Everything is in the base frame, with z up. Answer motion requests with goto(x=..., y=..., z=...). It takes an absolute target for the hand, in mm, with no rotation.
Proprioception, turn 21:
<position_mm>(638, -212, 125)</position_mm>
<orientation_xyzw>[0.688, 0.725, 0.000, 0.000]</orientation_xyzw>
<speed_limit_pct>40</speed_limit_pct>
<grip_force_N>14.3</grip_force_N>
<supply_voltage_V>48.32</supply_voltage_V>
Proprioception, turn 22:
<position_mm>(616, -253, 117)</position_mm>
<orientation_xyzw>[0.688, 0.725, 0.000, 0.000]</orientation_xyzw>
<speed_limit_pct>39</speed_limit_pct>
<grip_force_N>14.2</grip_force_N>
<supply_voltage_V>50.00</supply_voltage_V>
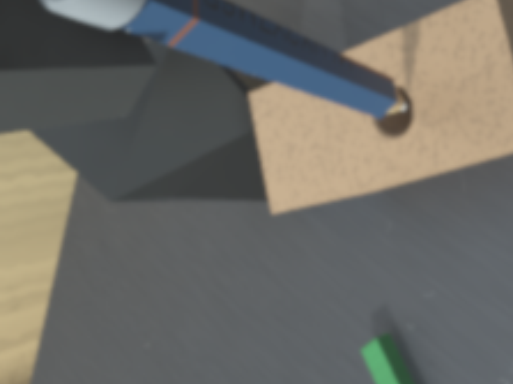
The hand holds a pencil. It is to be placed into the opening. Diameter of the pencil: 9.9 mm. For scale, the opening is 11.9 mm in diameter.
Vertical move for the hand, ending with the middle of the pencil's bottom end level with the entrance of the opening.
goto(x=616, y=-253, z=115)

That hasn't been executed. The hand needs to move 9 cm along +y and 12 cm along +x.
goto(x=736, y=-163, z=117)

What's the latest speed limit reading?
39%

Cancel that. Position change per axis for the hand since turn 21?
(-22, -41, -8)
